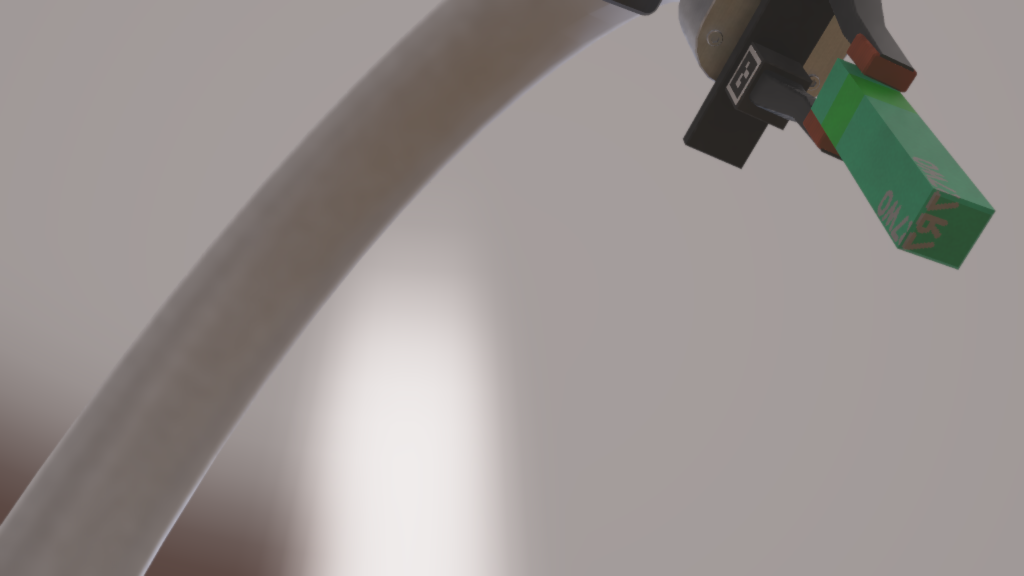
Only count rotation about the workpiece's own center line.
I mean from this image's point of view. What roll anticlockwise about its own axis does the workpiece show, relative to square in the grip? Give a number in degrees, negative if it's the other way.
+4
